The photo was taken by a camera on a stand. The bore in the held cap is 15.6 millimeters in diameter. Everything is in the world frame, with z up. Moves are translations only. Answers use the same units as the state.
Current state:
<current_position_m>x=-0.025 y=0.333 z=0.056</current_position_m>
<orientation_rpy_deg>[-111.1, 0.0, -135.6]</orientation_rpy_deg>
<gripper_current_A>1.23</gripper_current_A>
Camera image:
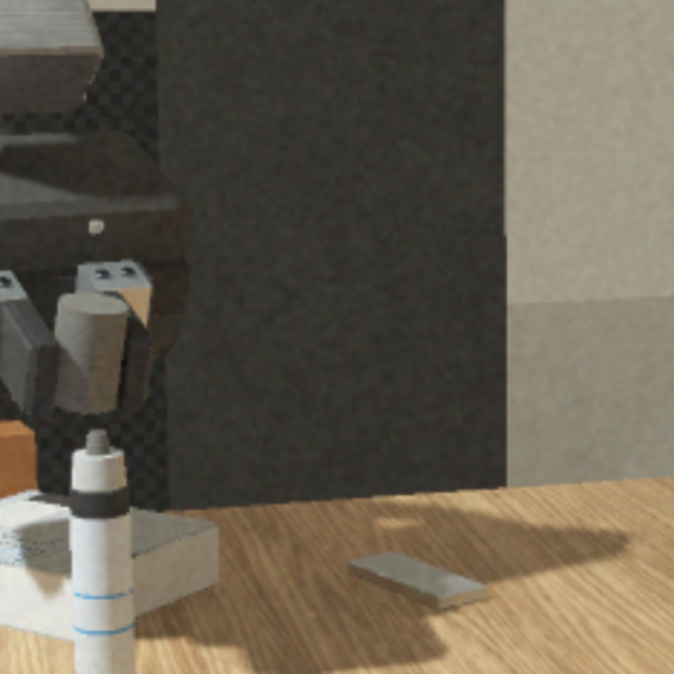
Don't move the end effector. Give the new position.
x=-0.025 y=0.333 z=0.056
